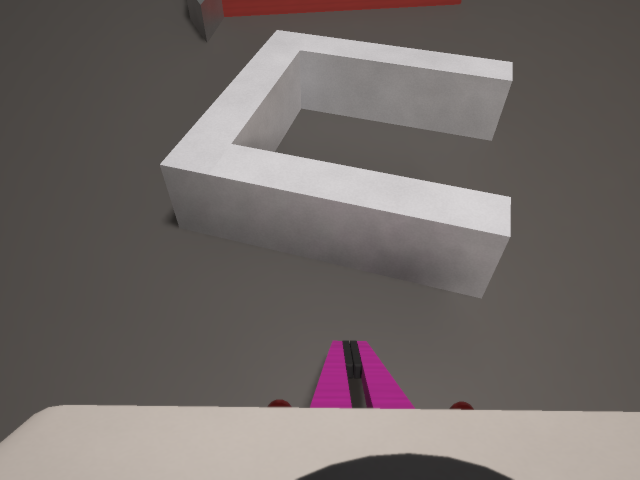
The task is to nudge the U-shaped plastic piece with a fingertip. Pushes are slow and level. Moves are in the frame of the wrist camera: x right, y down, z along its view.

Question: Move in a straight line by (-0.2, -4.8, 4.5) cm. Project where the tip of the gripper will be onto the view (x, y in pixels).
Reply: (337, 205)

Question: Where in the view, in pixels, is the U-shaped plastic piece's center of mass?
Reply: (331, 133)

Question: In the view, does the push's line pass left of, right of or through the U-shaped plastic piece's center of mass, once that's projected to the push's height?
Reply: Through it

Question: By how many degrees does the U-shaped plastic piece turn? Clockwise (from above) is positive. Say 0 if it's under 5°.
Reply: 0

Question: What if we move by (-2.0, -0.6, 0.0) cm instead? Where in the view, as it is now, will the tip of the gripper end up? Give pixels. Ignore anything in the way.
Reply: (286, 328)

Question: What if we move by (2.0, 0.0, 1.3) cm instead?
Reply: (403, 337)
